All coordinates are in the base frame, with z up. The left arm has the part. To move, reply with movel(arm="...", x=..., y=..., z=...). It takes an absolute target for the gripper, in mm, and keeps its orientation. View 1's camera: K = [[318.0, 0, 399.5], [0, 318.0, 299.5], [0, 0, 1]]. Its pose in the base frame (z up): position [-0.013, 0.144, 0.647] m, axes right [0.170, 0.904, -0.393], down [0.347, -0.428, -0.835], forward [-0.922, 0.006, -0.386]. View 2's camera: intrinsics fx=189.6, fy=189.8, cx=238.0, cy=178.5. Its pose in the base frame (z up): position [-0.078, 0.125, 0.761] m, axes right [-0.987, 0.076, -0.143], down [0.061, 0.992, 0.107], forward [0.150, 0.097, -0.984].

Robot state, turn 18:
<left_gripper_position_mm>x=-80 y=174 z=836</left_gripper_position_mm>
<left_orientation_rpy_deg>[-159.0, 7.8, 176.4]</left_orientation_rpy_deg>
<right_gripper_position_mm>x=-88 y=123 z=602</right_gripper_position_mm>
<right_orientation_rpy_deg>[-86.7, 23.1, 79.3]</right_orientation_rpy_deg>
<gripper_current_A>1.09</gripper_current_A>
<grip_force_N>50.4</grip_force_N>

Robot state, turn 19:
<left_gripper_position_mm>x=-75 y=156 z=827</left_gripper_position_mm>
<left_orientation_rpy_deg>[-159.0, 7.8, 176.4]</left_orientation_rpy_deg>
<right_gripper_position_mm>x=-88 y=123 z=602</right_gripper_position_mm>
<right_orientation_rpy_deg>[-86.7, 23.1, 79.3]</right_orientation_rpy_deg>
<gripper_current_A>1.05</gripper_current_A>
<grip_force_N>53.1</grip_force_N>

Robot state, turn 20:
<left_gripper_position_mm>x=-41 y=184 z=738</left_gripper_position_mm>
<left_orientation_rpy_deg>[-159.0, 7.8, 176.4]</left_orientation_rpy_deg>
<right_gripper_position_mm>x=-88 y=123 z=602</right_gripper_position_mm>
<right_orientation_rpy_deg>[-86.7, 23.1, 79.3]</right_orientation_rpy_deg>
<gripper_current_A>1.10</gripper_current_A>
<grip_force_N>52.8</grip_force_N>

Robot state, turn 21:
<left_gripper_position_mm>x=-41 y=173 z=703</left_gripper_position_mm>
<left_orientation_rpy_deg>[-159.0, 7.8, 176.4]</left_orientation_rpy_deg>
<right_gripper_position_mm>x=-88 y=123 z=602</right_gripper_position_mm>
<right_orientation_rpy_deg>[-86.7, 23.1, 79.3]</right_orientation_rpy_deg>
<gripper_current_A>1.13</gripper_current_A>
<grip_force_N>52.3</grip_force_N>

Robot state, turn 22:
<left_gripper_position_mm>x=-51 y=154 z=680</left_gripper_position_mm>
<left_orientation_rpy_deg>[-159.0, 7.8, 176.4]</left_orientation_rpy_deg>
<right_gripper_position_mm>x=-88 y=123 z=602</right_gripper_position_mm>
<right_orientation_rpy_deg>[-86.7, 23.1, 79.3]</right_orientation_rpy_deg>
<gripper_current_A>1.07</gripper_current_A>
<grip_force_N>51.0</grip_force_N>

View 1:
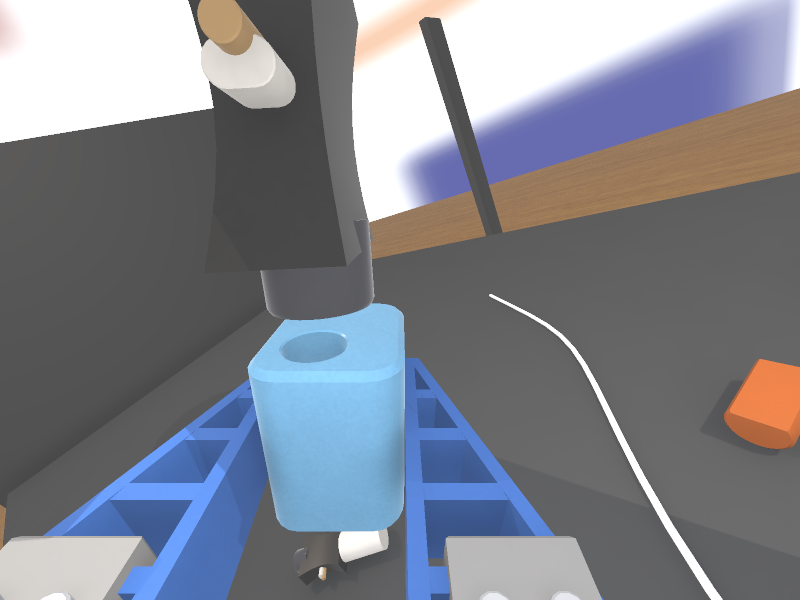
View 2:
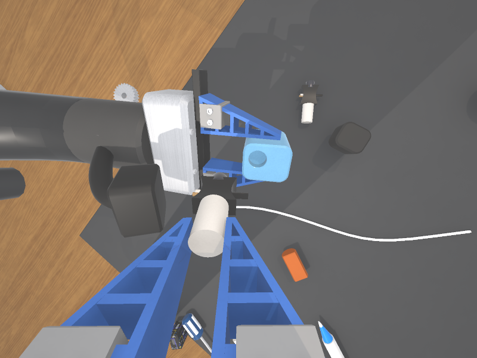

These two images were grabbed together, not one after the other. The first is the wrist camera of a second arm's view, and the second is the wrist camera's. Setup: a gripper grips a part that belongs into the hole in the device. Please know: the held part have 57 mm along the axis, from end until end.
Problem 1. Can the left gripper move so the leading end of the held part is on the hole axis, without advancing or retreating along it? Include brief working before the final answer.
Now at x=-51 y=154 z=680
Move by x=-26 y=-4 z=2
x: -51 - 26 = -77
y: 154 - 4 = 150
z: 680 + 2 = 682
Final answer: movel(arm="left", x=-77, y=150, z=682)
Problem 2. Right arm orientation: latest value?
[-86.7, 23.1, 79.3]
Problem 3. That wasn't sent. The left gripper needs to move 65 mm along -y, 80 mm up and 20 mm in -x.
movel(arm="left", x=-71, y=89, z=760)
